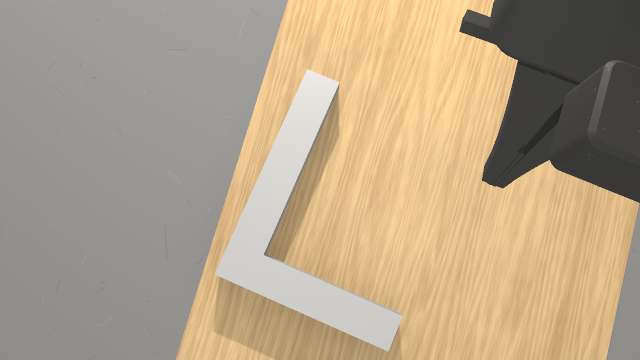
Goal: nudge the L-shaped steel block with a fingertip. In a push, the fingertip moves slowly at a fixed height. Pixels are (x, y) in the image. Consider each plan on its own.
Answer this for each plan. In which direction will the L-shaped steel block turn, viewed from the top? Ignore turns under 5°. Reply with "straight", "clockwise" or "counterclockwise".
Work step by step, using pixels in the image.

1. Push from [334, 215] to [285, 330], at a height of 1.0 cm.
Center of mass: [297, 225]
Looking along the push, its line passes 2.1 cm left of the center of mass.
Pushing on the left turns it clockwise.
Answer: clockwise

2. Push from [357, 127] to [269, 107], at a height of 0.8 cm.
Center of mass: [297, 225]
Looking along the push, its line passes 7.5 cm right of the center of mass.
Pushing on the right turns it counterclockwise.
Answer: counterclockwise

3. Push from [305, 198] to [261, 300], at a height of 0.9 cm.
Center of mass: [297, 225]
Looking along the push, its line passes 0.2 cm right of the center of mass.
That leaves almost no lever to turn it.
Answer: straight

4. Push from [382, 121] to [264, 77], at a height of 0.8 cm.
Center of mass: [297, 225]
Looking along the push, its line passes 8.8 cm right of the center of mass.
Pushing on the right turns it counterclockwise.
Answer: counterclockwise

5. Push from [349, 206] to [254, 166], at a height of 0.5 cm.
Center of mass: [297, 225]
Looking along the push, its line passes 2.6 cm right of the center of mass.
Pushing on the right turns it counterclockwise.
Answer: counterclockwise

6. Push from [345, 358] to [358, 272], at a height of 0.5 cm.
Center of mass: [297, 225]
Looking along the push, its line passes 4.6 cm right of the center of mass.
Pushing on the right turns it counterclockwise.
Answer: counterclockwise
